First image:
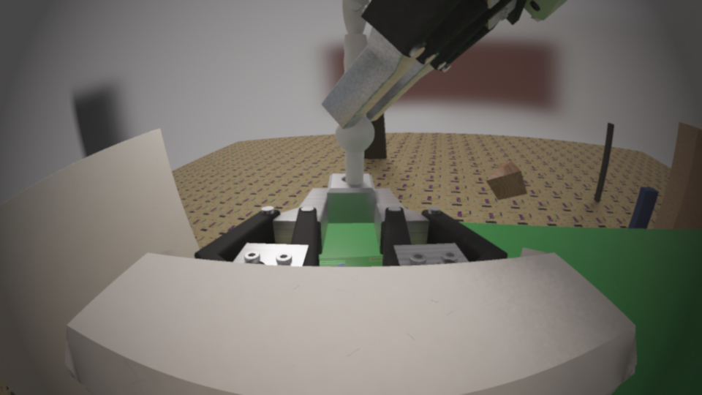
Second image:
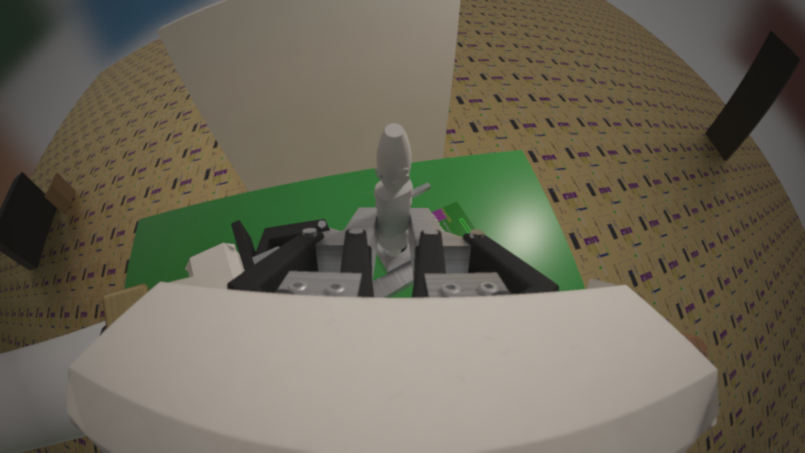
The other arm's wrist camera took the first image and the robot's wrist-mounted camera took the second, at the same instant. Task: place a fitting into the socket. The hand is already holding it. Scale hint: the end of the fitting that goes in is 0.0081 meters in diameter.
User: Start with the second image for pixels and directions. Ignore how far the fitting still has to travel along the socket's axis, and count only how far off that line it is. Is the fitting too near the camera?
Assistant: Yes
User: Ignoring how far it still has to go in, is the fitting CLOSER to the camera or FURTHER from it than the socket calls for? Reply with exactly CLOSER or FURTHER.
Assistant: CLOSER
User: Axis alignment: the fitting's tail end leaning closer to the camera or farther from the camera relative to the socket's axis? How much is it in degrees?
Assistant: 0 degrees
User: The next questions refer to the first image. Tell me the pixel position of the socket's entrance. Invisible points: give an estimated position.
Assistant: (351, 178)
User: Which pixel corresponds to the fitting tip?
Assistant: (354, 181)
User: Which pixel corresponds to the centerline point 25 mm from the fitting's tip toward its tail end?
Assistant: (354, 126)
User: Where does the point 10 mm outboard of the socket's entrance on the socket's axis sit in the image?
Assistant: (351, 158)
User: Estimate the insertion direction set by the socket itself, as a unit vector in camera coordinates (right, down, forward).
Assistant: [0.00, 0.91, 0.42]
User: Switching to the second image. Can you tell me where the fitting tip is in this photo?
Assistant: (393, 249)
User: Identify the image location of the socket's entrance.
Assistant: (398, 244)
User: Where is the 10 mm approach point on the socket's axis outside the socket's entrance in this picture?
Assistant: (398, 237)
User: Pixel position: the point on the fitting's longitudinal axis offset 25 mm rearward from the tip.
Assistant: (393, 231)
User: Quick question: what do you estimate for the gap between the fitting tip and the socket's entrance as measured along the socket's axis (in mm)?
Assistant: 0.2
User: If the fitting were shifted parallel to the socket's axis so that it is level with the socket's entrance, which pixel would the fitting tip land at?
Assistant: (393, 249)
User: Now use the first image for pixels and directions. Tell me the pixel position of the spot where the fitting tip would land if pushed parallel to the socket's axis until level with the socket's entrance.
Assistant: (354, 181)
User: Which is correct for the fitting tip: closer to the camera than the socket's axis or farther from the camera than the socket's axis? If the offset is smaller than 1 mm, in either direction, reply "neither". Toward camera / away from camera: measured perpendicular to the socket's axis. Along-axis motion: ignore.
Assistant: Closer
